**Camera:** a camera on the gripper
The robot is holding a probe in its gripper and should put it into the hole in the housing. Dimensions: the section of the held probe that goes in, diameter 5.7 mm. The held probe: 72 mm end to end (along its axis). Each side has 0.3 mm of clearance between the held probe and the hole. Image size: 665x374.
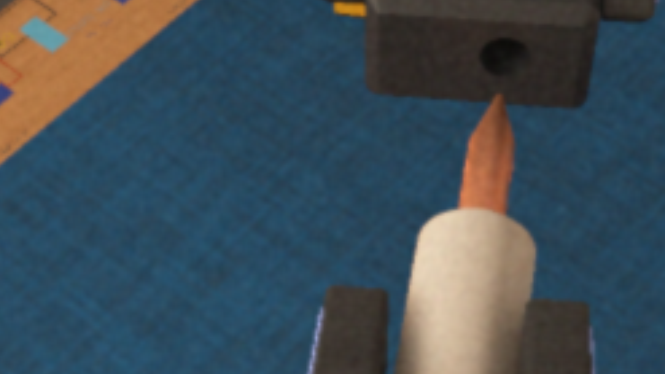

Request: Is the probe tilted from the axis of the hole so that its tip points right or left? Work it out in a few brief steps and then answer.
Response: Tip at (499, 96)
30 mm back along its center line: (471, 279)
If it were straight, that would be at (483, 280)
The difference has a component of 12.1 px left
At about 8.81 px/mm, that's 12.1 / 8.81 = 1.4 mm
Its back end leans asin(1.4 / 30) = 3° that way, so its tip points right
Answer: right
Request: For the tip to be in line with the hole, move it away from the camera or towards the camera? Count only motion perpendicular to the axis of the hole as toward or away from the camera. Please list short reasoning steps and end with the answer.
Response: Tip at (499, 96), hole at (505, 57)
Gap along the axis ≈ 2.6 mm
Pushed straight in, it lands at (500, 82)
Its miss has a component of 25.2 px away from the camera
Scale that way ≈ 6.08 px/mm
Offset = 25.2 / 6.08 = 4.1 mm
Answer: towards
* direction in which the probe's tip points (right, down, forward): [0.16, -0.81, 0.56]
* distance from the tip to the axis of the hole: 4.2 mm
